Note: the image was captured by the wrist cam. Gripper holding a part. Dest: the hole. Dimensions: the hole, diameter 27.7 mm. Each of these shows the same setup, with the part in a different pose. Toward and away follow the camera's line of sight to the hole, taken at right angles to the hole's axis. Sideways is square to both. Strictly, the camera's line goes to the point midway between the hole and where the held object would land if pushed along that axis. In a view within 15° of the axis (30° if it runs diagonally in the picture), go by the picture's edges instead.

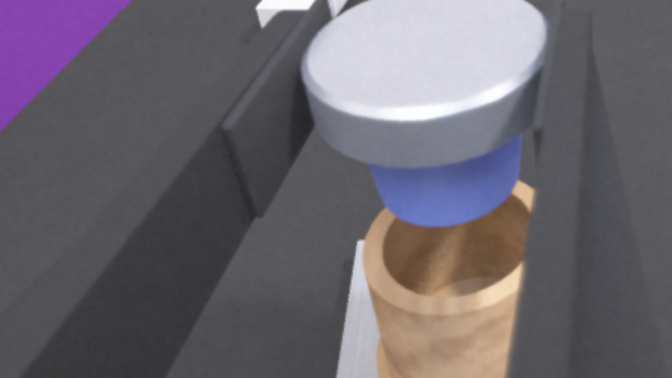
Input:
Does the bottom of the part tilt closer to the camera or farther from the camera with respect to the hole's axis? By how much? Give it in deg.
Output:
0°
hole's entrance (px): (459, 235)
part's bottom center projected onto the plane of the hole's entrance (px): (459, 235)
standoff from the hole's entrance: 15 mm

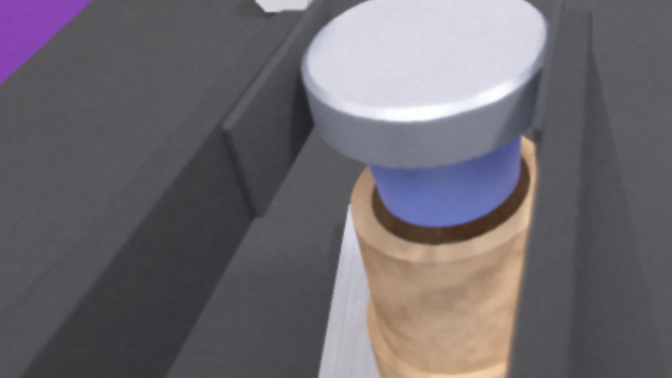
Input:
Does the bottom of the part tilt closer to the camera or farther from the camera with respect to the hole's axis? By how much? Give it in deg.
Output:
0°
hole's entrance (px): (452, 185)
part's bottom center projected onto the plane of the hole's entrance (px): (452, 185)
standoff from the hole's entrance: 2 mm

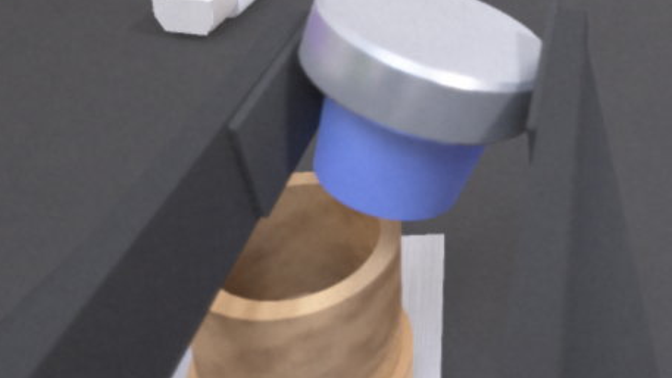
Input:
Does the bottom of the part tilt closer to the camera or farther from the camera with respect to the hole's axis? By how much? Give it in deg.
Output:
4° closer
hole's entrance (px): (294, 236)
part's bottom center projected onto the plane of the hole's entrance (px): (389, 232)
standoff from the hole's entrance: 13 mm

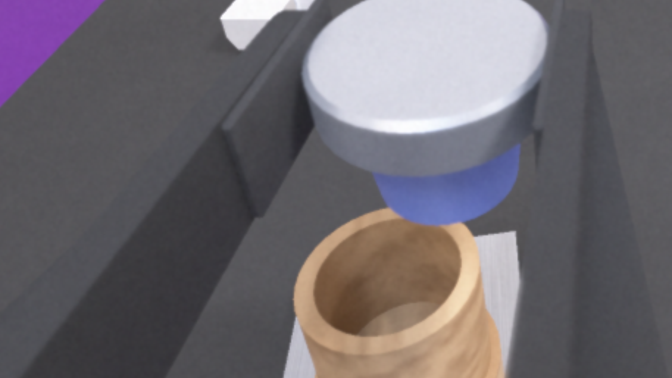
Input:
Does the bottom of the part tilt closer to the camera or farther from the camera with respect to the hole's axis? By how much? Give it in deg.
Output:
2° farther
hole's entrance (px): (389, 272)
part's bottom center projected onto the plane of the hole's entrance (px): (464, 267)
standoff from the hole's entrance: 25 mm

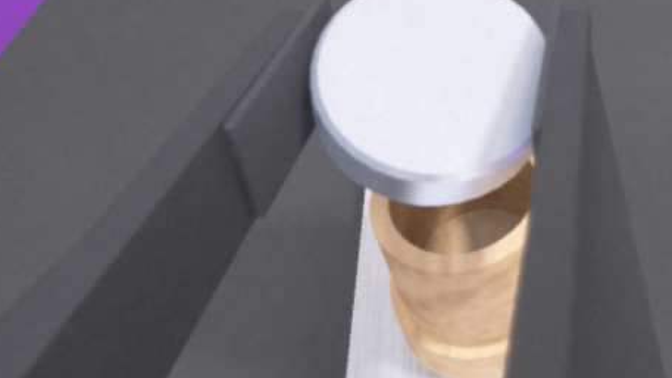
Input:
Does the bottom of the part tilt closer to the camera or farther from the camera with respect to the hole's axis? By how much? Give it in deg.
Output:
17° farther
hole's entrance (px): (463, 188)
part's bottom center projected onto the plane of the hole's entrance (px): (434, 168)
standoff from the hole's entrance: 7 mm

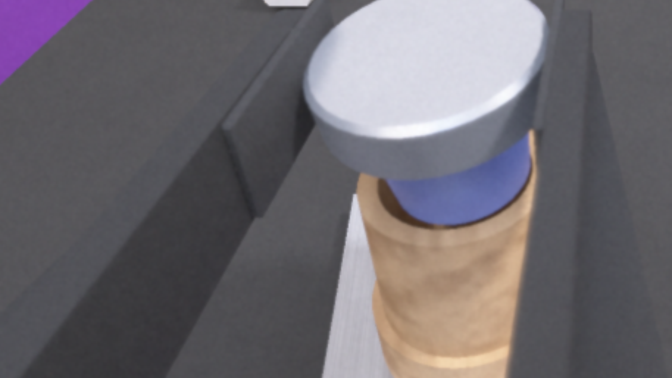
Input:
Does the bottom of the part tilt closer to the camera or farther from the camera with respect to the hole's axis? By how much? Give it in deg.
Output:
4° farther
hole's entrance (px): (456, 172)
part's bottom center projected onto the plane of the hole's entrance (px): (464, 176)
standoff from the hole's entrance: 2 mm

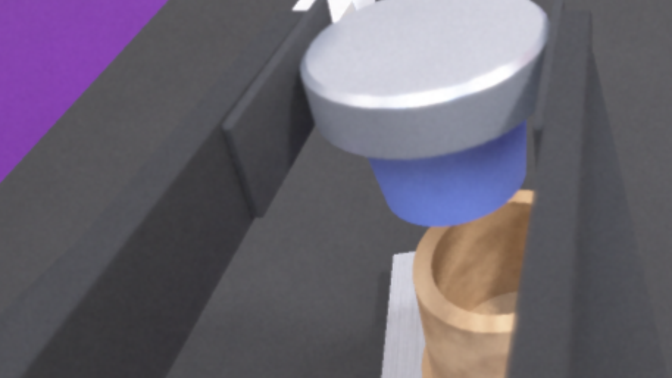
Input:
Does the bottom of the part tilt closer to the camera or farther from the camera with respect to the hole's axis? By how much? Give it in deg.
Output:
4° closer
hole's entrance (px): (505, 253)
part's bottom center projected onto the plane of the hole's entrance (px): (469, 266)
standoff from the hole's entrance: 22 mm
